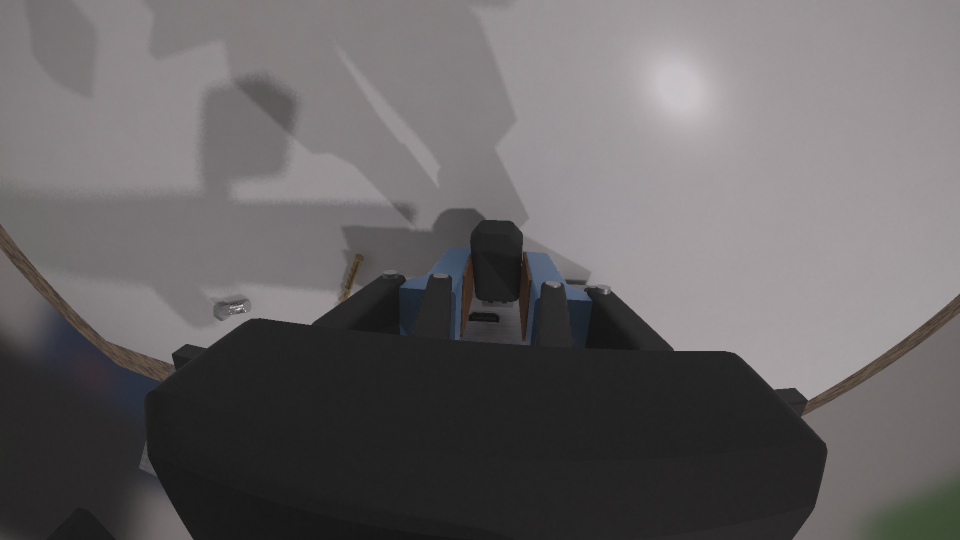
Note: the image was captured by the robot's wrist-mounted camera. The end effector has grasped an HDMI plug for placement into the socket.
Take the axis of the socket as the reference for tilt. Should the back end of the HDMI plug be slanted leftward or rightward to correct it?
It should be slanted rightward.
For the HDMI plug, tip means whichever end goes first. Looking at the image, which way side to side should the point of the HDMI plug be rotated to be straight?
Left
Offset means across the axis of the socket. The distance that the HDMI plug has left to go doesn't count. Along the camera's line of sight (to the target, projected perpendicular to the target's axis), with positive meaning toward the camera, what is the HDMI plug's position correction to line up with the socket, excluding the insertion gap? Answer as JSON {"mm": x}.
{"mm": 3.9}
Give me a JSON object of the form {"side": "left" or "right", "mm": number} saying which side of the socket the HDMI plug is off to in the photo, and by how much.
{"side": "right", "mm": 6.1}
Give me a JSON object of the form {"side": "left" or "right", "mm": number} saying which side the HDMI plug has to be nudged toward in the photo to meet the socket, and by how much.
{"side": "left", "mm": 6.1}
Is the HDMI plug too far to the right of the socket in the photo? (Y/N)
Y
